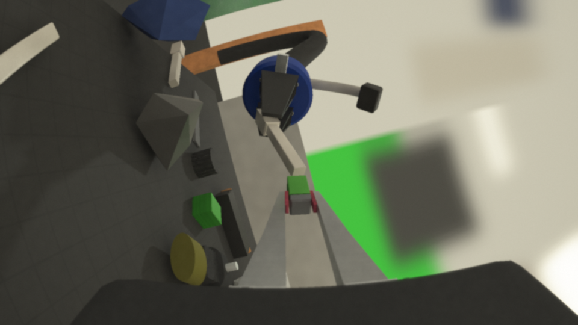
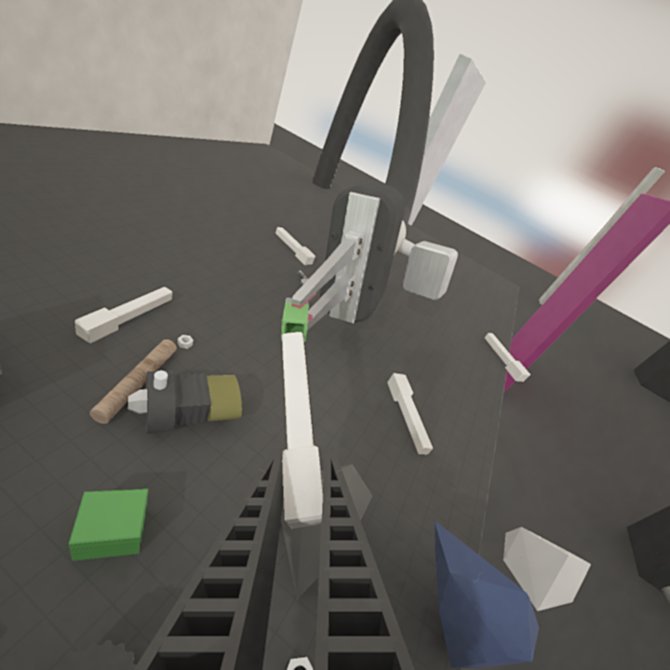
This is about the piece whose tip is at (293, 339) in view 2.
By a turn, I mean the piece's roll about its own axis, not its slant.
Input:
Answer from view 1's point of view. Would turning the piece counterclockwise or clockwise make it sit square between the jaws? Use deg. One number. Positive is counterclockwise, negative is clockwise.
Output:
0.5
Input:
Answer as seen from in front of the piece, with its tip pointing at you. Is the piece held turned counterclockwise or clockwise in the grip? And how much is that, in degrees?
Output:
0.5 degrees clockwise
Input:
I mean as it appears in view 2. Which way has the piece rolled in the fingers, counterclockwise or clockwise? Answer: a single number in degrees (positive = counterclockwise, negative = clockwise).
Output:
0.5
